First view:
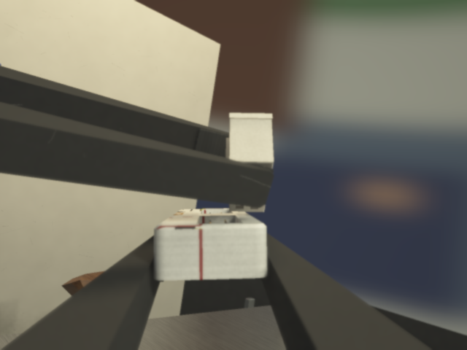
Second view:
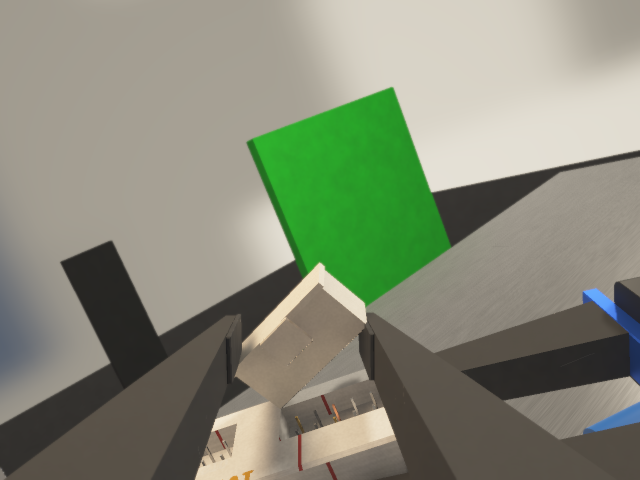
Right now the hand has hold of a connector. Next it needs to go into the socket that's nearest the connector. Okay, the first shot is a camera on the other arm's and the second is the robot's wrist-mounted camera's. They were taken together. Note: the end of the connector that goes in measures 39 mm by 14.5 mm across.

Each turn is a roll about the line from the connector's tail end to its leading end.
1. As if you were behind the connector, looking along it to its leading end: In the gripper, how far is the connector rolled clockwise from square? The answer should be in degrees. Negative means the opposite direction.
5
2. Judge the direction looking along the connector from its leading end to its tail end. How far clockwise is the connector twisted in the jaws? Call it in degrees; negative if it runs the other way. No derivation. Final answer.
-5
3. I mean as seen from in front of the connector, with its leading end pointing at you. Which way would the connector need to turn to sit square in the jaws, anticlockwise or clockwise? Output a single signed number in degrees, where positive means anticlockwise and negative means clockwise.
-5
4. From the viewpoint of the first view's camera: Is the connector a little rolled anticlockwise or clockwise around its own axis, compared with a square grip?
anticlockwise
